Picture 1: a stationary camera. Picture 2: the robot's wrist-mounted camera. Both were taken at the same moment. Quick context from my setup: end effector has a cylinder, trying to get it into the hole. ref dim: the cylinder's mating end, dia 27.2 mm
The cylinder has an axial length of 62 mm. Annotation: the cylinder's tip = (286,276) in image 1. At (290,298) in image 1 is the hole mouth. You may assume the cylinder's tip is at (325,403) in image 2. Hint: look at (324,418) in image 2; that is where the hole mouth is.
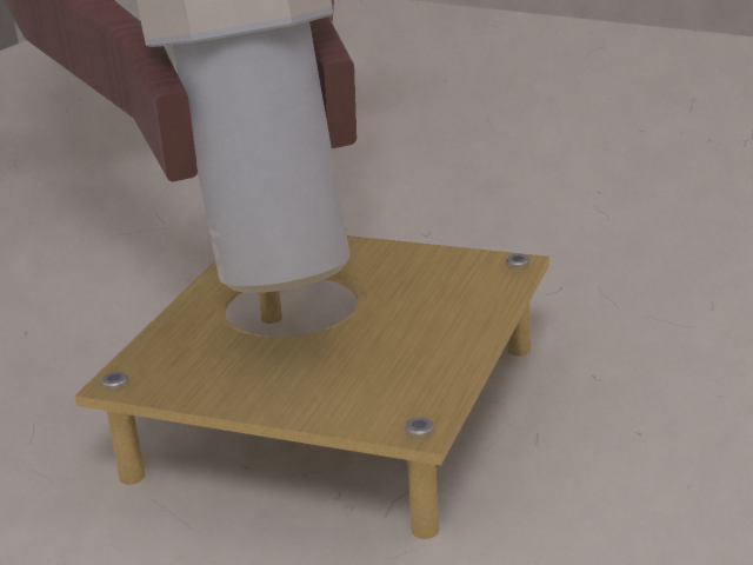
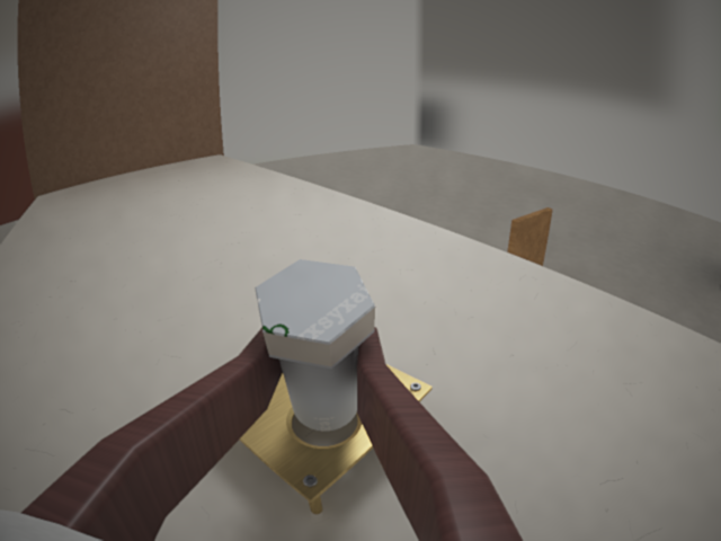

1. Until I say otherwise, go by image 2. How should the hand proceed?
Tilt the cylinder's top 14° away from the camera, pivoting on its lower end. Move the cylinder 1 mm left and 2 mm towards the camera. Then guide it straight in.
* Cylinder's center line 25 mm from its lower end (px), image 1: (264,156)
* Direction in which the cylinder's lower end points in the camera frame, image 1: [0.16, 0.96, 0.24]
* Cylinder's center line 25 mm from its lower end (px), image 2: (321,369)
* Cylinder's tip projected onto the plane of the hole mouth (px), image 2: (326,414)
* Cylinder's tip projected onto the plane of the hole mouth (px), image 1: (289,304)
